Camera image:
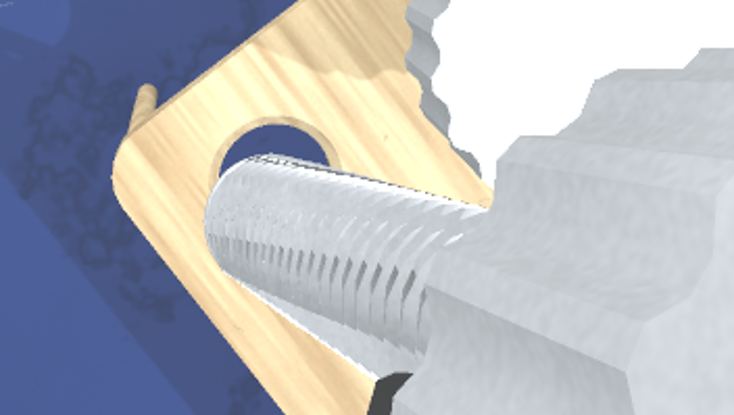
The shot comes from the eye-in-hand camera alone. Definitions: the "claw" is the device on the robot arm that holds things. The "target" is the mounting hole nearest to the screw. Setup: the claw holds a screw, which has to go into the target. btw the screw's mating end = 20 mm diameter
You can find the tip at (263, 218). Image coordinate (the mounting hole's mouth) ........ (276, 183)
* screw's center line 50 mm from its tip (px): (396, 279)
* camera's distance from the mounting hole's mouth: 20.6 cm
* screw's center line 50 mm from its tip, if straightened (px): (296, 366)
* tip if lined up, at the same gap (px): (295, 249)
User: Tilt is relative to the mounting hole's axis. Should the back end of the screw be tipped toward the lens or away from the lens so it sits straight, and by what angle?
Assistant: Away from the lens, 6°
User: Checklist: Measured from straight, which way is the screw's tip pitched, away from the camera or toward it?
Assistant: The tip is pitched 6° away from the camera.
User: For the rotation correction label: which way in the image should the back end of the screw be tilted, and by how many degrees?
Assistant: Left, 15°
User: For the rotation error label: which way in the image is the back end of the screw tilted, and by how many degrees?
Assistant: Right, 15°
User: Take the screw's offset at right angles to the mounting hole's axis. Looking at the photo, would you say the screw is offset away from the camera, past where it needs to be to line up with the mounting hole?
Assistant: No
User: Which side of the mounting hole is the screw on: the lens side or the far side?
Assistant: the lens side
